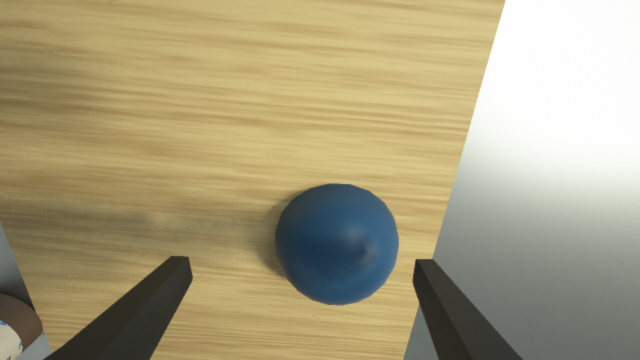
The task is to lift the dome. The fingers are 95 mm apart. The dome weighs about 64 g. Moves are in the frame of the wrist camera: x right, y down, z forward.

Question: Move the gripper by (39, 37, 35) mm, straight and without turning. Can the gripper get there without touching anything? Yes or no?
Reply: Yes

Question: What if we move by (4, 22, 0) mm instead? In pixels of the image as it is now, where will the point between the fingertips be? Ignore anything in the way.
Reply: (310, 319)

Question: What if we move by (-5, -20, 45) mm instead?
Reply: (298, 210)
